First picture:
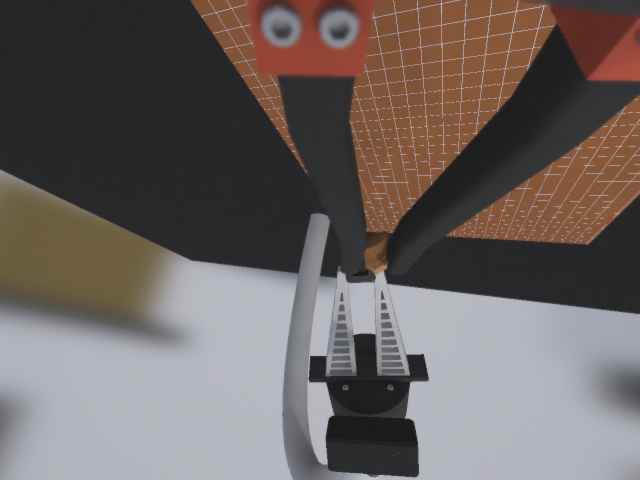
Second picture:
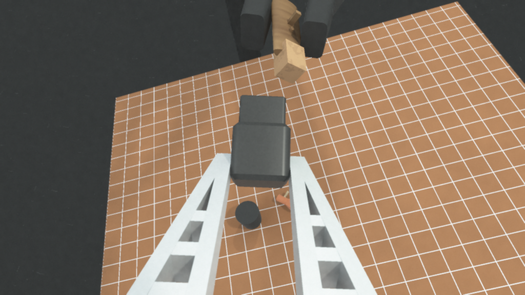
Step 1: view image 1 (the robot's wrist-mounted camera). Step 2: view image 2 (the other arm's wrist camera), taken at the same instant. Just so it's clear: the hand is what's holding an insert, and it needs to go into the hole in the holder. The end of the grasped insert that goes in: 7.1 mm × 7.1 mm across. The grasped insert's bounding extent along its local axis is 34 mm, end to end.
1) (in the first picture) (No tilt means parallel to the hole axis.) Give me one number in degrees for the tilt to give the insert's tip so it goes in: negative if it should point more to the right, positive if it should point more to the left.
+4.1°
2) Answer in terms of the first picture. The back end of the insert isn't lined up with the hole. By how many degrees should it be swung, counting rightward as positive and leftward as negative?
+4.1°
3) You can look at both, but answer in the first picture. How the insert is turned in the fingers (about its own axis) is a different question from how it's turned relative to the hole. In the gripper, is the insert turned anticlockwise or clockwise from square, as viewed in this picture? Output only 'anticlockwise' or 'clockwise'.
anticlockwise
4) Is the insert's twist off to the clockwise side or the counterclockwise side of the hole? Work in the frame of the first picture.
counterclockwise
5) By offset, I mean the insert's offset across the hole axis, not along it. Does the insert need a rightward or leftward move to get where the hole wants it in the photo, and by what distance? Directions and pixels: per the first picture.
Leftward, 8.0 mm
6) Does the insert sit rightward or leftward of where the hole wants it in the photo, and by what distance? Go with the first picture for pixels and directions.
Rightward, 8.0 mm
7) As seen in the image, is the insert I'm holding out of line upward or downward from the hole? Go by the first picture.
upward
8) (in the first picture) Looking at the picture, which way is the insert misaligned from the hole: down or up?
Up
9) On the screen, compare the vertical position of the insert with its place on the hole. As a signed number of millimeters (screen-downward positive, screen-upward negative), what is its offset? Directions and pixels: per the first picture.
-1.1 mm
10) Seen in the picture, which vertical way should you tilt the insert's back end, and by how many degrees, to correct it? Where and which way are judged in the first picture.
Down, 16.9°
